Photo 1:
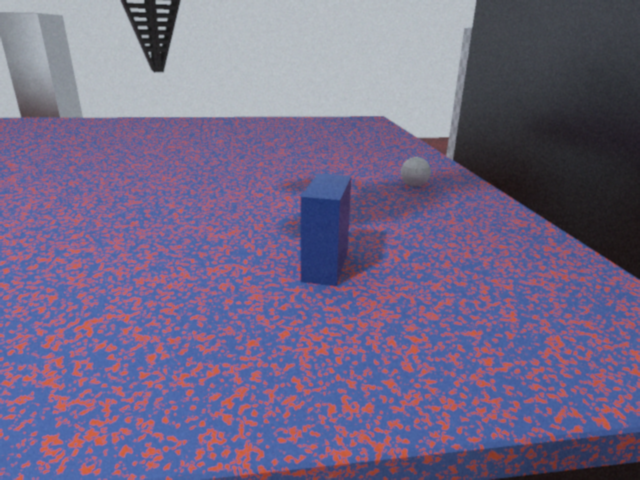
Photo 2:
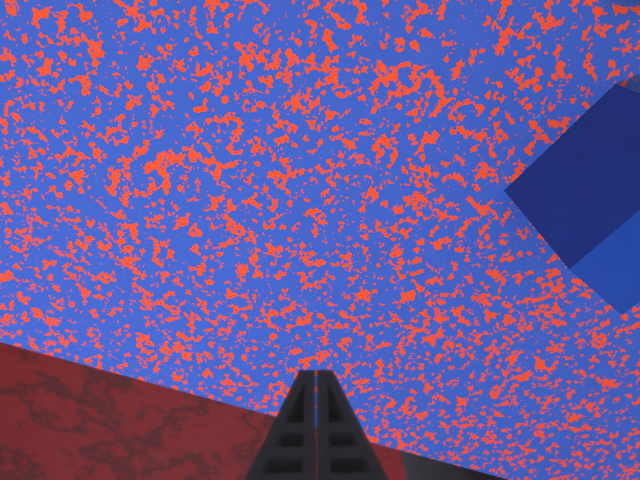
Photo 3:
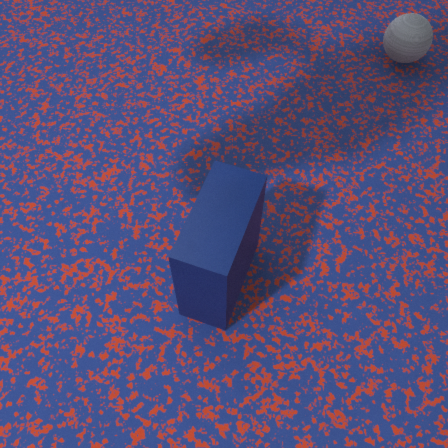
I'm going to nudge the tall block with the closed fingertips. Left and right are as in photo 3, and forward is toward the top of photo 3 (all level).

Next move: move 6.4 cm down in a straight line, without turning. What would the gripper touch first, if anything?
Nothing
